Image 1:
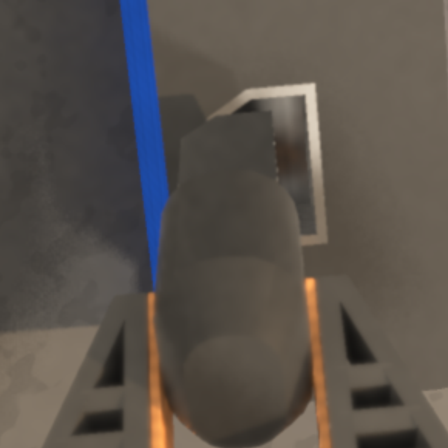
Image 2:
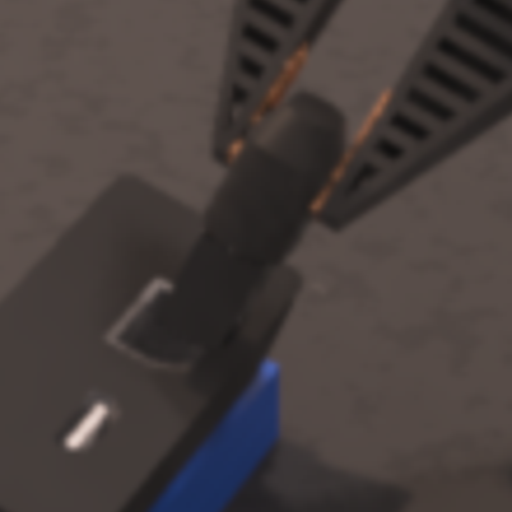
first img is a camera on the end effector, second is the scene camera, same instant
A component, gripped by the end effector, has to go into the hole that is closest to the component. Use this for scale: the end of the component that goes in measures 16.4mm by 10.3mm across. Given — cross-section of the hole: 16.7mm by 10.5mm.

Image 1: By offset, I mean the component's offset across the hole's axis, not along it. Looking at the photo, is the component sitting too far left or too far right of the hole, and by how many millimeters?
Too far left, 3.9 mm

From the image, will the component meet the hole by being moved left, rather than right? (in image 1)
No

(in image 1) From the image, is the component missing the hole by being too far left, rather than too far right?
Yes

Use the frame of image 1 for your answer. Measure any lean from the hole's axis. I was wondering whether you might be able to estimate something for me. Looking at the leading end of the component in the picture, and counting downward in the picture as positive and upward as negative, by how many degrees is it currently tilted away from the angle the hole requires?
-16°

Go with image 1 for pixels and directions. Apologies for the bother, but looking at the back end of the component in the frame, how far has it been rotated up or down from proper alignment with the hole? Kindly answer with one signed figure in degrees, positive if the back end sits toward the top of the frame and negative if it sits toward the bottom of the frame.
-16°

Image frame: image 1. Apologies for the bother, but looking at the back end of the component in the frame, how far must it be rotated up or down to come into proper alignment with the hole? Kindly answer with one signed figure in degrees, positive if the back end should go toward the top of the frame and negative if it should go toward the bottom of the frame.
+16°
